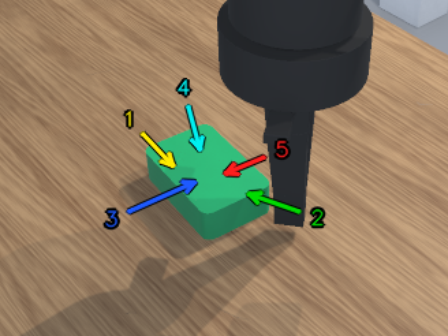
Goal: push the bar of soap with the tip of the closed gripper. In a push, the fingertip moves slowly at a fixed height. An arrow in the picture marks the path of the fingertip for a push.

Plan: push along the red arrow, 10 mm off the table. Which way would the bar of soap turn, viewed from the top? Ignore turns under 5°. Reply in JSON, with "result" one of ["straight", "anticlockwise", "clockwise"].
{"result": "straight"}
